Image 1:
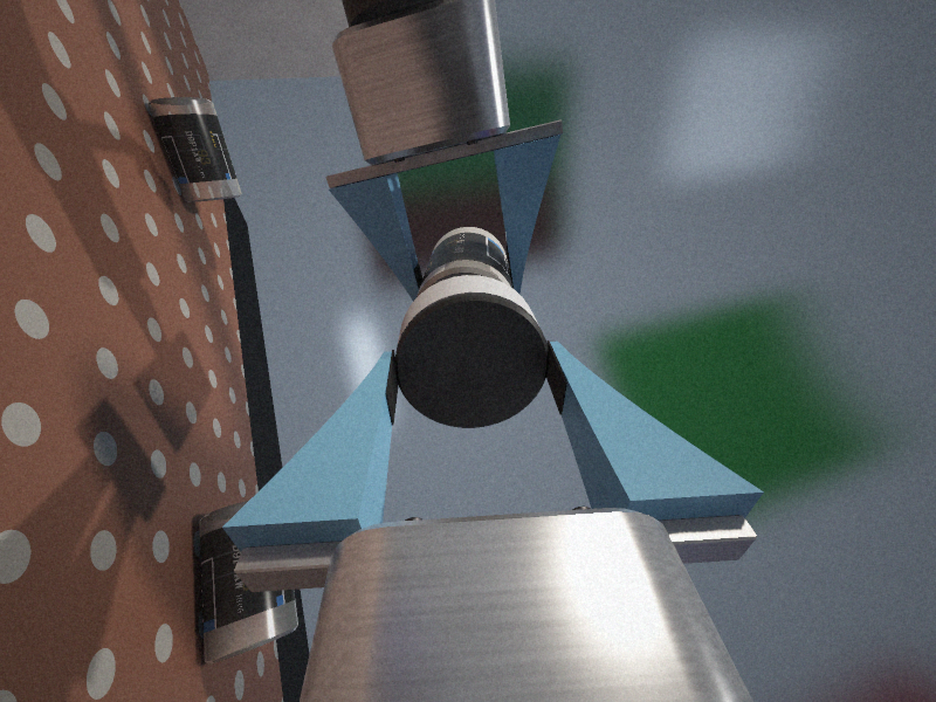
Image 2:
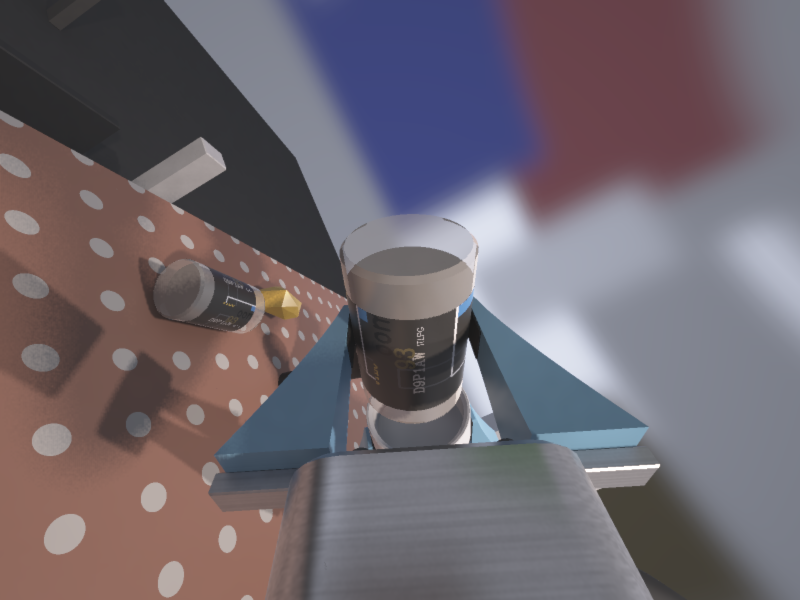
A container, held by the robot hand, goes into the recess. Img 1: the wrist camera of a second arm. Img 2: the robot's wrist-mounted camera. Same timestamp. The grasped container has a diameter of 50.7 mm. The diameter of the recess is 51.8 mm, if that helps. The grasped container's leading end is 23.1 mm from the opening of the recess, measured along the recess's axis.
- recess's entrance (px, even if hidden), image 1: (468, 341)
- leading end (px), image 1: (464, 319)
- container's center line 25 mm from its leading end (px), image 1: (466, 298)
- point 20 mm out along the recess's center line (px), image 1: (465, 321)
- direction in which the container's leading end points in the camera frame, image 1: [-0.05, 0.53, -0.85]
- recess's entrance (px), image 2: (416, 407)
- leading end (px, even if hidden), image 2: (411, 381)
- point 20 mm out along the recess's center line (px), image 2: (413, 385)
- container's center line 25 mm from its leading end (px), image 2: (411, 348)
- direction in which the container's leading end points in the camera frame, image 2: [0.06, 0.77, 0.63]
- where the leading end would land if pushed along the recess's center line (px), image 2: (416, 407)
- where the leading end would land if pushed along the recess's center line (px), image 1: (467, 341)
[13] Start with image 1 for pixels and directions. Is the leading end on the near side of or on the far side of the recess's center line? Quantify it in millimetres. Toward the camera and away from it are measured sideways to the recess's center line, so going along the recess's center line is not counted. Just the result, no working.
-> 0 mm
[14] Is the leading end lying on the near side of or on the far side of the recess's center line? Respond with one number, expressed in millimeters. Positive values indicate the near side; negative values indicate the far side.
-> 0
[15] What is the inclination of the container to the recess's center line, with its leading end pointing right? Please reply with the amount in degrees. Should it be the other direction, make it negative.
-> -5
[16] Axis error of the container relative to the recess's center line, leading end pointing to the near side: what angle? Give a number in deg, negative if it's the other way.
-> -1
